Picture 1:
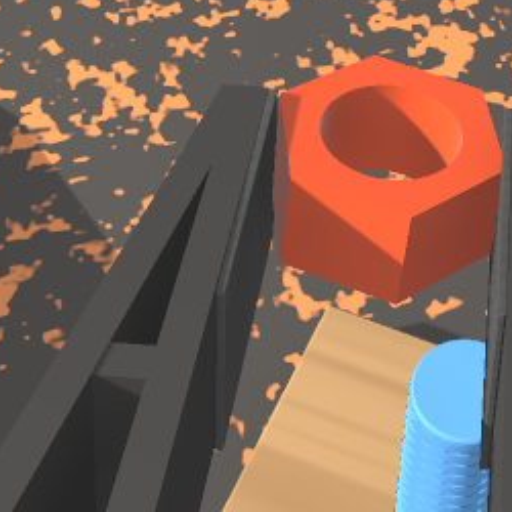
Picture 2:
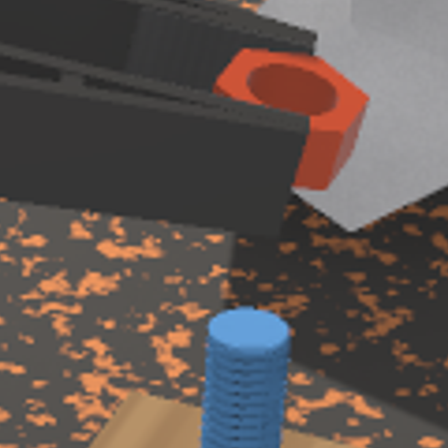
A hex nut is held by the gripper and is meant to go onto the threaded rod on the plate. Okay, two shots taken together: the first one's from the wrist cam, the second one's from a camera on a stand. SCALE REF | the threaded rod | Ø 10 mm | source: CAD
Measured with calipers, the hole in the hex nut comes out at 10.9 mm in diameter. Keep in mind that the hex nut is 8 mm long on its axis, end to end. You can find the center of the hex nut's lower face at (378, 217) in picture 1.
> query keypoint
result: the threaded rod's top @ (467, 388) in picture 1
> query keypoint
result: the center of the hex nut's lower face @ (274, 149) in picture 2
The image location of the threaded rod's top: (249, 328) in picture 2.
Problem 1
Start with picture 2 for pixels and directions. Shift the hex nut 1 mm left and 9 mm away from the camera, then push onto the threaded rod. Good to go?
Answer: No. That move goes the wrong way. Tilt the hex nut's back end 10 degrees left and 3 degrees away from the camera, pivoting on its lower end. Move the hex nut 1 mm left and 9 mm toward the camera. Then push it straight on.
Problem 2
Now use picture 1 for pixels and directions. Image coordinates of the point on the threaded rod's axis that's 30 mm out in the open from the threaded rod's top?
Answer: (504, 152)
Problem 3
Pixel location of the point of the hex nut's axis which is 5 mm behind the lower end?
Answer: (385, 167)
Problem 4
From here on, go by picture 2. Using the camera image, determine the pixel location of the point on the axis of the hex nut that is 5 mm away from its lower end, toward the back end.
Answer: (285, 114)
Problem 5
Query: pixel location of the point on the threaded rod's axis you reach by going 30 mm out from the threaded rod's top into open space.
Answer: (266, 107)
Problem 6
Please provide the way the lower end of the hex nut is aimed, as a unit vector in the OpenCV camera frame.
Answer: [-0.12, 0.78, 0.61]
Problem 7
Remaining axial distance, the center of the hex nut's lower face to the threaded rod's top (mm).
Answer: 20 mm
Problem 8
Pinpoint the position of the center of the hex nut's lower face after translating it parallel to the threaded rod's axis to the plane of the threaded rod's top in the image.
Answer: (263, 290)
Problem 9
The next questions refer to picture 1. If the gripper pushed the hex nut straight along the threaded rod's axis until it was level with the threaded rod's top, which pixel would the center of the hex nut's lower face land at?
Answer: (364, 364)
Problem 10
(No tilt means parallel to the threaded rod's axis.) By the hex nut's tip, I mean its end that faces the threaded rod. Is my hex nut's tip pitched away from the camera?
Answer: No.
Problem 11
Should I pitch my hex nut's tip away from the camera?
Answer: Yes.
